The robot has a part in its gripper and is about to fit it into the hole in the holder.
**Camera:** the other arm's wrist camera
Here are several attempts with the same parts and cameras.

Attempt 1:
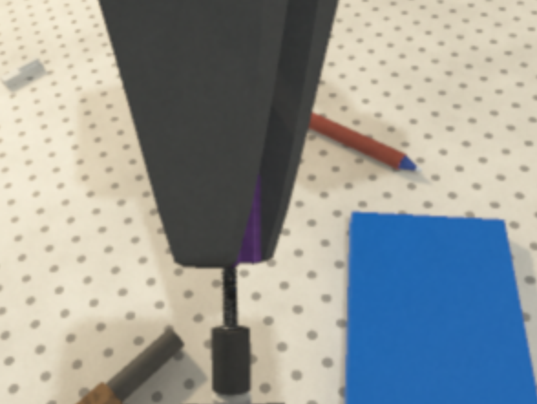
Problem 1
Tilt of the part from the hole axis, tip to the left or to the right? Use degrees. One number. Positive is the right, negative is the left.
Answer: 0
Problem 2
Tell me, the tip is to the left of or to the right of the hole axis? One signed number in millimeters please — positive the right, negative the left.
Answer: 0
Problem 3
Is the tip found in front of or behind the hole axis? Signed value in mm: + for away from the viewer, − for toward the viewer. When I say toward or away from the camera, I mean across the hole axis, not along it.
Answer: 0
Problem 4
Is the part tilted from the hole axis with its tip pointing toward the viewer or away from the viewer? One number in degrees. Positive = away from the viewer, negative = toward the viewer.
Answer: 0
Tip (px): [230, 328]
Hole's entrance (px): [230, 328]
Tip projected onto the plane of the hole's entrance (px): [230, 328]

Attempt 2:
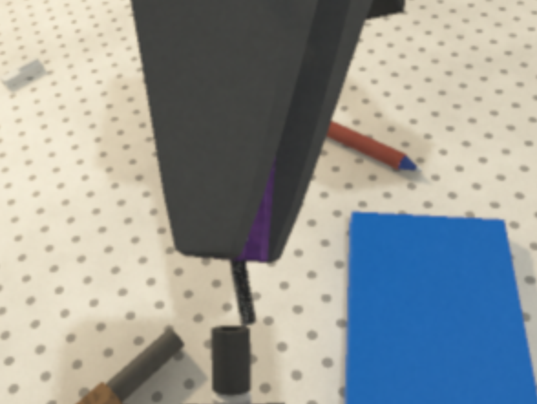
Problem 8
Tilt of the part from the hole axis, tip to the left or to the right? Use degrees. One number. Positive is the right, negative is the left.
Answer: 9
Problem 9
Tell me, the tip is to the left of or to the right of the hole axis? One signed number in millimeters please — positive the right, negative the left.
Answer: 3
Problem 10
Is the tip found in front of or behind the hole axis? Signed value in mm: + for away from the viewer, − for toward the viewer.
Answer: -2
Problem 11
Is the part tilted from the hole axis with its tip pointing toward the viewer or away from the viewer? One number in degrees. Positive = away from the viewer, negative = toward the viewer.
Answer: 7
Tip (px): [248, 323]
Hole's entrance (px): [230, 328]
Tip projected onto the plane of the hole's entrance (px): [248, 331]

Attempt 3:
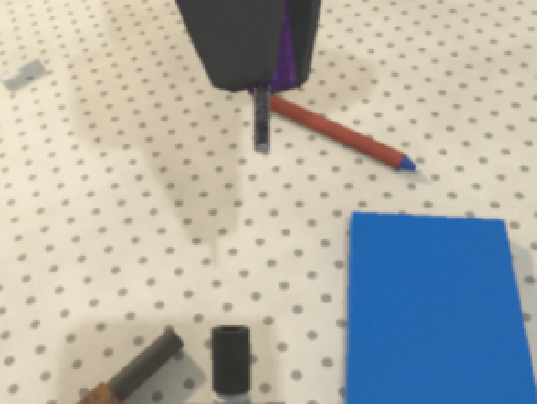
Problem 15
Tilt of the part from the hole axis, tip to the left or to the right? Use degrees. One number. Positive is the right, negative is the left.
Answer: -1
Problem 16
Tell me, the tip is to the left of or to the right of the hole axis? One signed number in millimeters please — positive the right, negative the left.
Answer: 6
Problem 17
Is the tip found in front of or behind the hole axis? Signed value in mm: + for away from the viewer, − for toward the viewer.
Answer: 1
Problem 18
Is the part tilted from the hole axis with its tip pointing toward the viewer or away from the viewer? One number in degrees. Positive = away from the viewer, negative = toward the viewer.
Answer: -14
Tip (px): [261, 149]
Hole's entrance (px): [230, 328]
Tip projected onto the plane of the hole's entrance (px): [263, 326]

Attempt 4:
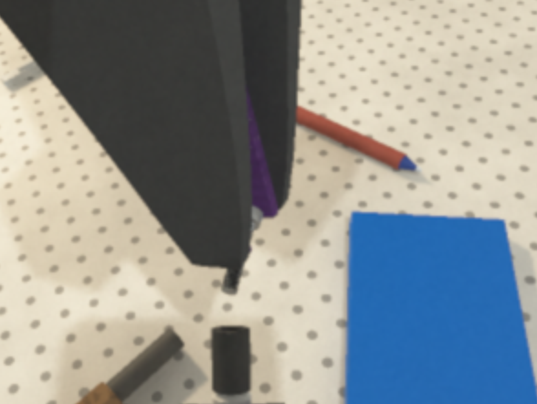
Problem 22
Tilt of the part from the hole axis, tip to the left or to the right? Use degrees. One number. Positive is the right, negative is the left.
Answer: -15
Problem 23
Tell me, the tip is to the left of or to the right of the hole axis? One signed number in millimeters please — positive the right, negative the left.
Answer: 0
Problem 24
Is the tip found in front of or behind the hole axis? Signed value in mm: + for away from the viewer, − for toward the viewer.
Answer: 0
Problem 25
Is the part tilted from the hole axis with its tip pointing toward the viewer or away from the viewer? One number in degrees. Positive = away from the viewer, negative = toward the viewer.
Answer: -31
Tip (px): [228, 291]
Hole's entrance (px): [230, 328]
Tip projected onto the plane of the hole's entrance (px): [229, 329]

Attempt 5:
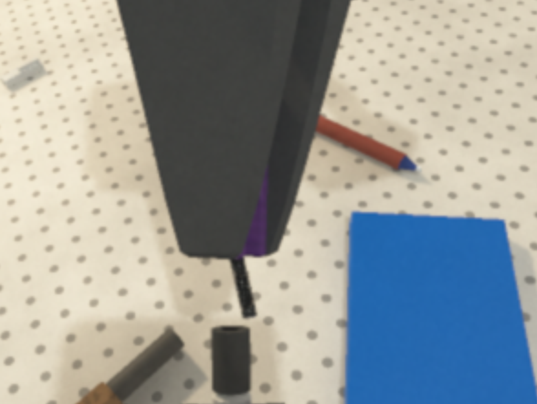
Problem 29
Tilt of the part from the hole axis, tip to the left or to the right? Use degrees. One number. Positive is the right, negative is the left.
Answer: 12
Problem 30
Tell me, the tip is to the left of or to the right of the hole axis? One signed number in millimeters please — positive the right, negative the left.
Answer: 3
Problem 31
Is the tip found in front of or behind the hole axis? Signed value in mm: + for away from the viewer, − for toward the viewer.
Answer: 2
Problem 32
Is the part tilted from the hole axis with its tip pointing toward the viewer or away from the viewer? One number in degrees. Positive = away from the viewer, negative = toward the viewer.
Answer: 2
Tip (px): [249, 316]
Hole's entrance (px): [230, 328]
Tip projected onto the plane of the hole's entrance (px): [250, 326]

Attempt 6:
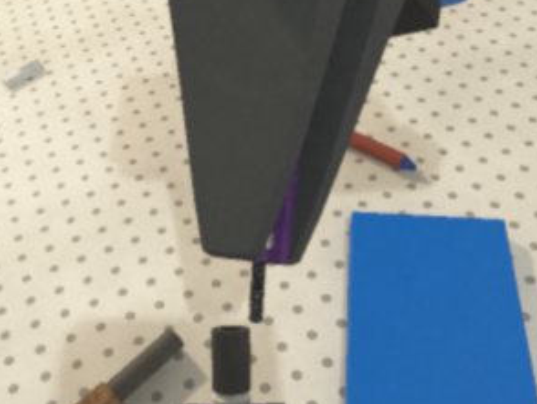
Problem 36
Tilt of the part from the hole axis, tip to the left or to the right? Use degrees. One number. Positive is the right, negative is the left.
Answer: -4
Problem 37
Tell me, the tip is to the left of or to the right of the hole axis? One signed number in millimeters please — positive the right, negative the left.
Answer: 4
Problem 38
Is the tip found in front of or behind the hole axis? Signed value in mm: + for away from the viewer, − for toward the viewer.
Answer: 5
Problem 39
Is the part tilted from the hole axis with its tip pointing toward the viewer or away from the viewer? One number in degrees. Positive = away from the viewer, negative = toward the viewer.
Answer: 9
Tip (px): [255, 320]
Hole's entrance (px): [230, 328]
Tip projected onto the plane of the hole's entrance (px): [255, 322]

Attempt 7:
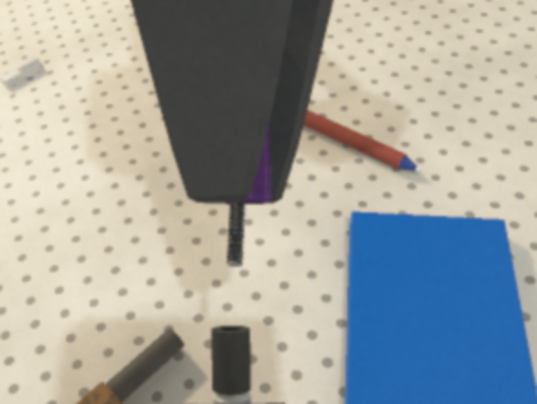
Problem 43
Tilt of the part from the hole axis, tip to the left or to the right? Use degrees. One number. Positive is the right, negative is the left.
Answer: -4
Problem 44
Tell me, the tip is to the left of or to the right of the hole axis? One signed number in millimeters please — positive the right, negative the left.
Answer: 1
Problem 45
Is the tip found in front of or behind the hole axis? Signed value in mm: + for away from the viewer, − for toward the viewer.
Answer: -1
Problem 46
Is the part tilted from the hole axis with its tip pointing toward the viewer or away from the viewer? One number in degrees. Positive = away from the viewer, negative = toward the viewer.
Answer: -15
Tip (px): [234, 265]
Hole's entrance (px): [230, 328]
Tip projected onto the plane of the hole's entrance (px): [236, 329]

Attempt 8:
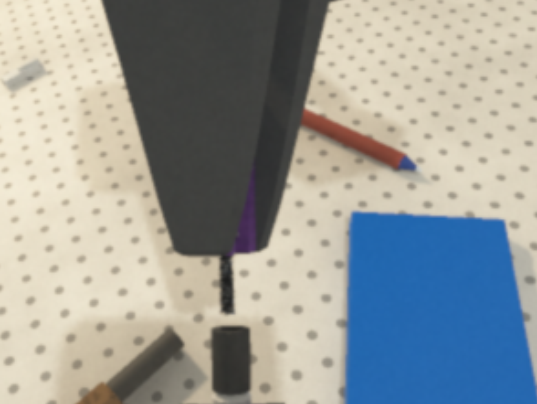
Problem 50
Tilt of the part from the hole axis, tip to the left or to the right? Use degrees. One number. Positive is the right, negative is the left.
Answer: 1
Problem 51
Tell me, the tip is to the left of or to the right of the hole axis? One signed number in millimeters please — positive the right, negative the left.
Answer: 0
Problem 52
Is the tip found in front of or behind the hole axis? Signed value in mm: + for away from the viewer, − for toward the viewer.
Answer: 5
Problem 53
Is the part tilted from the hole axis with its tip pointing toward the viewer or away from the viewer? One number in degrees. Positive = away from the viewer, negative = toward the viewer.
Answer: -1
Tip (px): [227, 313]
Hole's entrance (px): [230, 328]
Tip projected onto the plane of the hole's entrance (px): [227, 323]
